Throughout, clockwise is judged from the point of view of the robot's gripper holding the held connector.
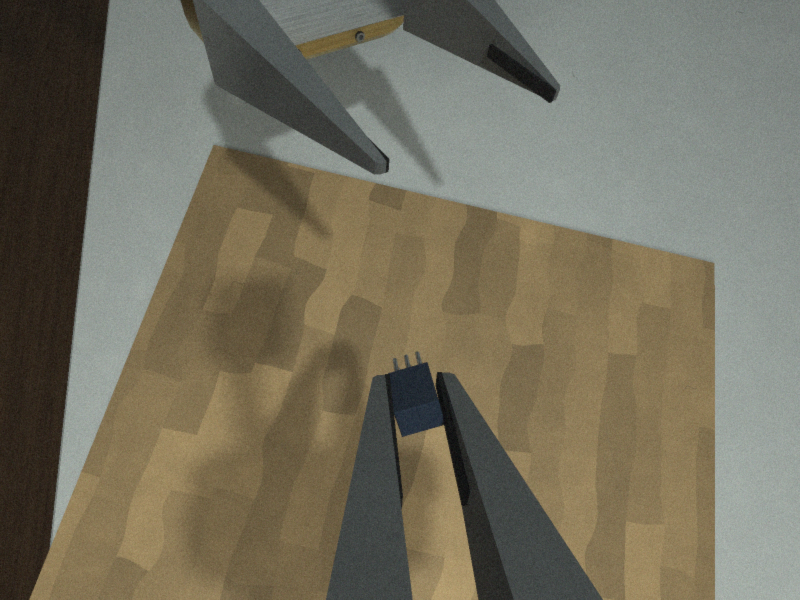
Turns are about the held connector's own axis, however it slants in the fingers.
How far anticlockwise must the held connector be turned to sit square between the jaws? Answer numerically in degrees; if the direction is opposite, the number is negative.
-17
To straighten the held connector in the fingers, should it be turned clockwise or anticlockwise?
clockwise
